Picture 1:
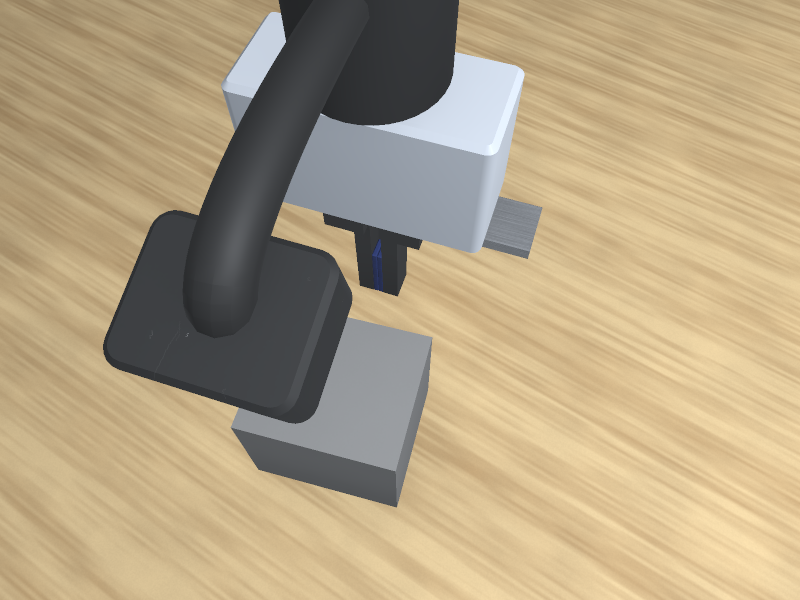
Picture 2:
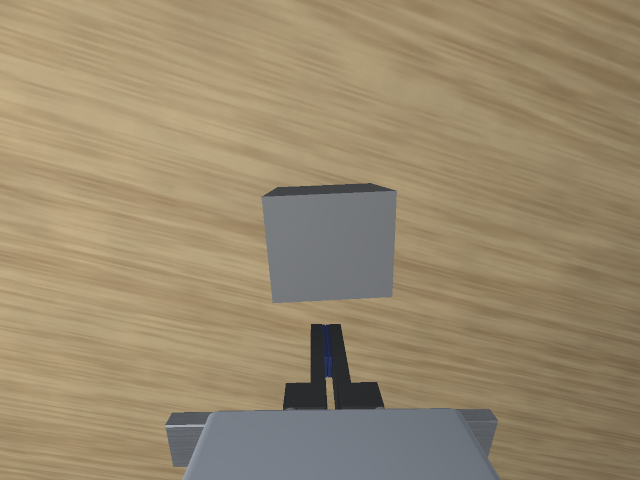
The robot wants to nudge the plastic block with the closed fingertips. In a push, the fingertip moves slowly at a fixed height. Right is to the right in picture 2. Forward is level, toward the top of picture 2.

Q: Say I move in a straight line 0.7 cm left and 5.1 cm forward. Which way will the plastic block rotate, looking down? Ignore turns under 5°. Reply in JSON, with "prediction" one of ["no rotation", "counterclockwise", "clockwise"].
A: {"prediction": "clockwise"}

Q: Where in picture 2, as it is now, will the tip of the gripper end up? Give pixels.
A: [314, 259]

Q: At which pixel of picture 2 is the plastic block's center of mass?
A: [327, 235]

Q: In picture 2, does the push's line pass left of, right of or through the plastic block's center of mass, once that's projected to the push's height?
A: Left of it

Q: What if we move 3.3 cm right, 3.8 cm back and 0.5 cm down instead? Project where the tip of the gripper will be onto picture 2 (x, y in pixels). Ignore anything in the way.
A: [371, 372]
